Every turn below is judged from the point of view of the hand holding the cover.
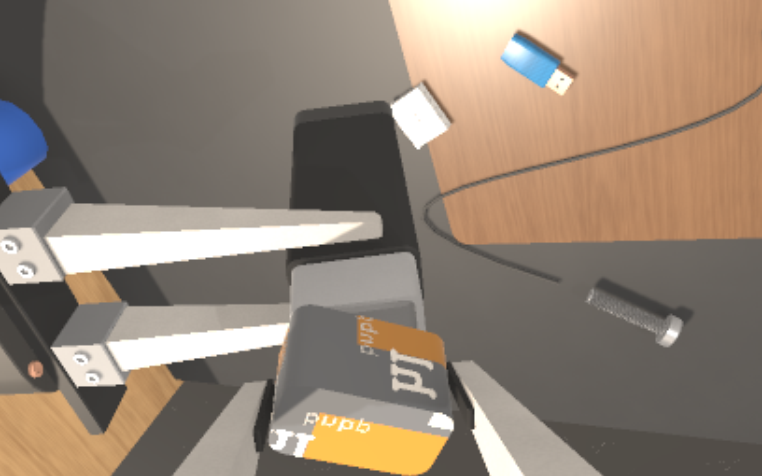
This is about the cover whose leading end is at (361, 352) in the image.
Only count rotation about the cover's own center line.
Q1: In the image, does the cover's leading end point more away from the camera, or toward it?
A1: Away
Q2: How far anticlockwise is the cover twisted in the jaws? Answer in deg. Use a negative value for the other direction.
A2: -21
